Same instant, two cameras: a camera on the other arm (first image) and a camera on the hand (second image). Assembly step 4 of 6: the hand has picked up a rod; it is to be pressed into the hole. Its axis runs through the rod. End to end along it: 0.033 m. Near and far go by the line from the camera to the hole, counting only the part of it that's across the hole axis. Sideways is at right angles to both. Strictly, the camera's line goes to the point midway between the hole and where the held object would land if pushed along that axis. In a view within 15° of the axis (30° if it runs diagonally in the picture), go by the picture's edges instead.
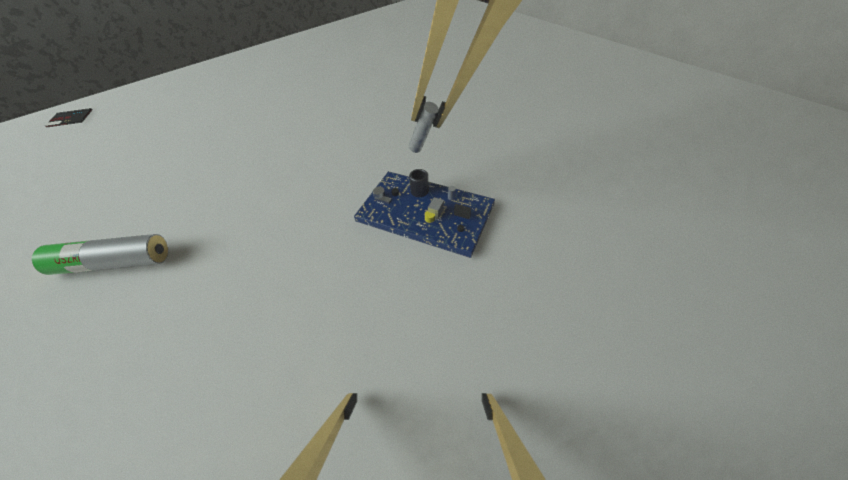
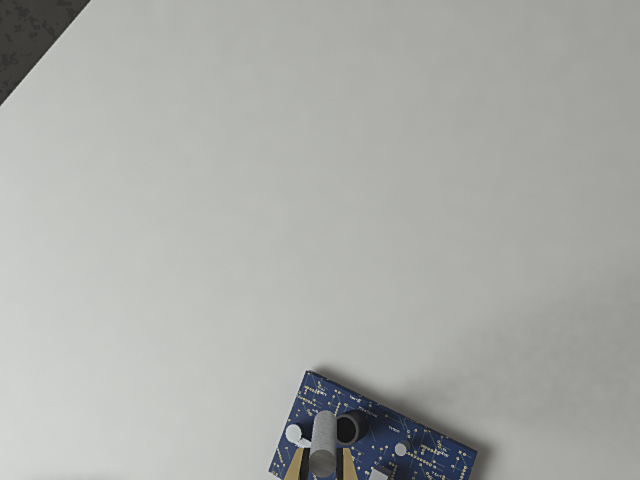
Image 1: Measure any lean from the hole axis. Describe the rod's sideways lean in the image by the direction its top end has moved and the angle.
Right, 17.6°
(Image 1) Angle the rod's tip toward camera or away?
toward
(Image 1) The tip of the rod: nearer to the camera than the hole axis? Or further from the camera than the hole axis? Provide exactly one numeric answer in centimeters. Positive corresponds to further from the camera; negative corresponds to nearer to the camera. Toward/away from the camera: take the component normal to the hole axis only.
0.5
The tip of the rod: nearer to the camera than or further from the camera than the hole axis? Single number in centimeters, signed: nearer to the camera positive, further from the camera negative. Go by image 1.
-0.5
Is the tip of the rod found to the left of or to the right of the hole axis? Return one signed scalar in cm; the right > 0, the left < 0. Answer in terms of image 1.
-0.1
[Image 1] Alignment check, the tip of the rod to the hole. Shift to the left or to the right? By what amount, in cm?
Right, 0.1 cm
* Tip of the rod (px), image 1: x=415, y=147
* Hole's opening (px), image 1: x=418, y=174
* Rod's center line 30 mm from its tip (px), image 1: x=429, y=111
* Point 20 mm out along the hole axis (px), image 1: x=417, y=148
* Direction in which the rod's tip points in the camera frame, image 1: [-0.27, 0.42, 0.87]
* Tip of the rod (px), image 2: x=325, y=421
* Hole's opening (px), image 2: x=344, y=429
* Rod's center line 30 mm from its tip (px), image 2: x=322, y=459
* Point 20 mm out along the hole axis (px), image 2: x=327, y=438
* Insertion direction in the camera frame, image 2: [0.36, 0.21, 0.91]
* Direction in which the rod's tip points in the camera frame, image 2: [0.04, 0.01, 1.00]
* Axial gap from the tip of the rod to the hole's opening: 1.7 cm
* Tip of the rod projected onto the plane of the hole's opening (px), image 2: x=340, y=415
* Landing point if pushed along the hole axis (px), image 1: x=416, y=169
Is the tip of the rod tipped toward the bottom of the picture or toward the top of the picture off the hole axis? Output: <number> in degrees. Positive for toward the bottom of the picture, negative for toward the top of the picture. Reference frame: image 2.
-19.6
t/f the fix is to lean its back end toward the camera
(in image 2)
false
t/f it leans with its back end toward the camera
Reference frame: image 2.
true
